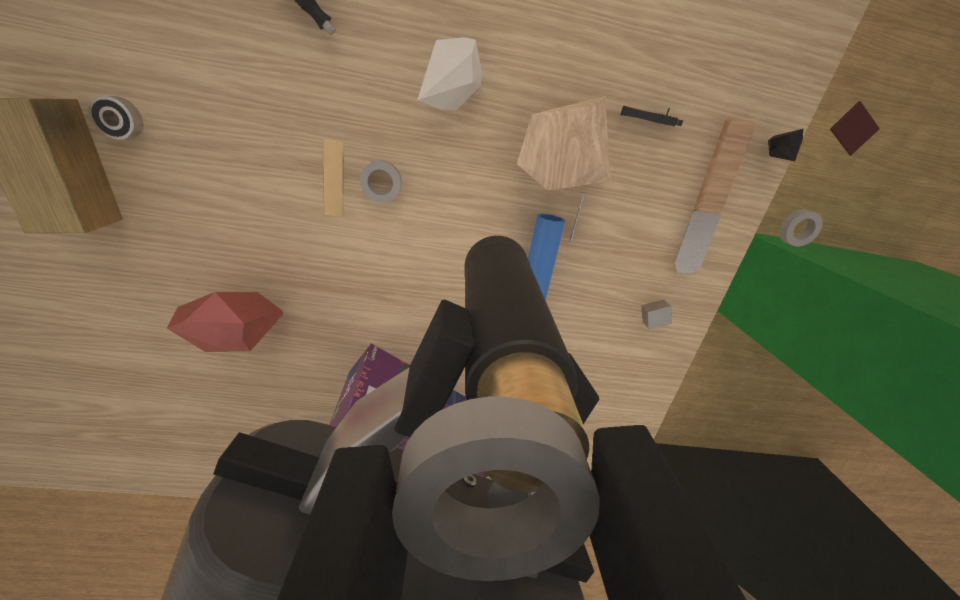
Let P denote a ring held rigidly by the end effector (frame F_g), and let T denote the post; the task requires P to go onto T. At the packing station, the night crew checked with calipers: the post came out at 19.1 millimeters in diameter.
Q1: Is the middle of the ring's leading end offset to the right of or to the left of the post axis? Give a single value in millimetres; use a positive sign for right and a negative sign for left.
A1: -8

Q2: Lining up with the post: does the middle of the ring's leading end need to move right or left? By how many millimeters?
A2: right, 8 mm

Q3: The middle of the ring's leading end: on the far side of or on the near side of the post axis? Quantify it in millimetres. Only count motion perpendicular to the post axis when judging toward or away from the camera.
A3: far side, 1 mm

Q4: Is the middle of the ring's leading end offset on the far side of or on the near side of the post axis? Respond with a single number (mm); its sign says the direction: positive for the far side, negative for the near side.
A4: +1

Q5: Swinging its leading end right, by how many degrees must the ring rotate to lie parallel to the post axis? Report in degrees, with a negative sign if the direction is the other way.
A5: 0

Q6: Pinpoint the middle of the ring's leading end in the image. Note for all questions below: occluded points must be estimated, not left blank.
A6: [492, 469]

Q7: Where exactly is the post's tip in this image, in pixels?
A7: [534, 453]

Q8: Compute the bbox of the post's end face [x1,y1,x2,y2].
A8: [480, 409, 589, 492]

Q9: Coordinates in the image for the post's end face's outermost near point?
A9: [530, 410]

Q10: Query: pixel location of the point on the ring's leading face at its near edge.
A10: [480, 396]

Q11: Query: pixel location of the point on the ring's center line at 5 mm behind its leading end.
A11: [494, 493]

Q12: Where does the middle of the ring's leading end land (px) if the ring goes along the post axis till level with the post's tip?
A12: [492, 463]

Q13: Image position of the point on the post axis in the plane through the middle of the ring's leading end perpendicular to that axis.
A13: [535, 459]
